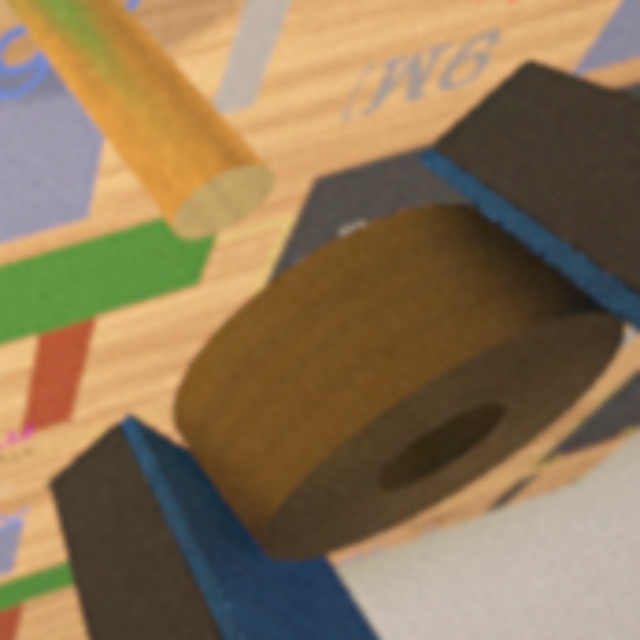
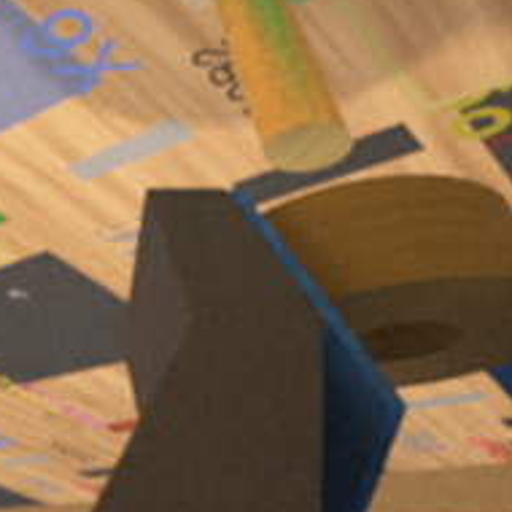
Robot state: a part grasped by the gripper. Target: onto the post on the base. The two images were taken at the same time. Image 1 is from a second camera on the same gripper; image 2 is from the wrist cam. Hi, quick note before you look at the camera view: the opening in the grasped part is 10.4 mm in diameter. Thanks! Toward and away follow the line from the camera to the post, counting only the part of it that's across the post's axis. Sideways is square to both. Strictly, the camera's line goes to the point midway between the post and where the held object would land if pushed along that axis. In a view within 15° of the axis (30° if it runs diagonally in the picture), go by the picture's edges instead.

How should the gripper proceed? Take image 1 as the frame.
Tilt the part's rear end 5.0° to the left, pivoting on its leading end. Shift the part 1 mm away from the viewer. Then slide it straight on.
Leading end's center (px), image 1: x=329, y=331
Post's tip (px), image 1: x=223, y=203
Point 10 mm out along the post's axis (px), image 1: x=299, y=296
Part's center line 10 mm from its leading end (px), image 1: x=440, y=447
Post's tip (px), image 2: x=307, y=148
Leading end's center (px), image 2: x=353, y=246
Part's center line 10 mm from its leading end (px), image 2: x=400, y=342
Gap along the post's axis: 14 mm
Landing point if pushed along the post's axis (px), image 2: x=312, y=143
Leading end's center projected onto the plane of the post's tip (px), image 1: x=221, y=198
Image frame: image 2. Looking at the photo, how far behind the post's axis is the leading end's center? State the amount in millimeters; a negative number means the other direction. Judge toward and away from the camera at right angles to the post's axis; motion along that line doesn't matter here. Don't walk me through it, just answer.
-1
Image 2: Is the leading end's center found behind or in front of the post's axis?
In front
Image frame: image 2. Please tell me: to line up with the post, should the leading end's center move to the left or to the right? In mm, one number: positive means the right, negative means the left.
-1
